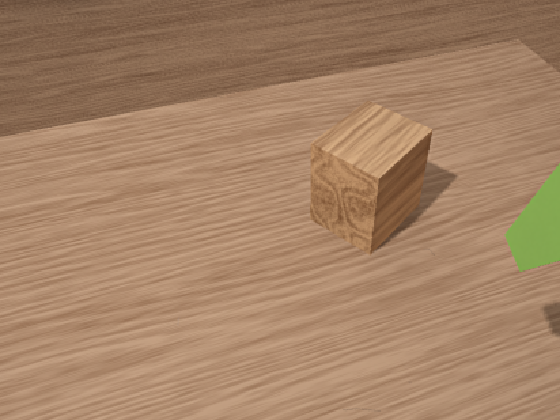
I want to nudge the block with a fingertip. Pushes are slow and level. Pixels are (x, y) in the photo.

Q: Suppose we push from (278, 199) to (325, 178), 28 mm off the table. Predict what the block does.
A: It slides, and turns clockwise by about 15° (seen from above).
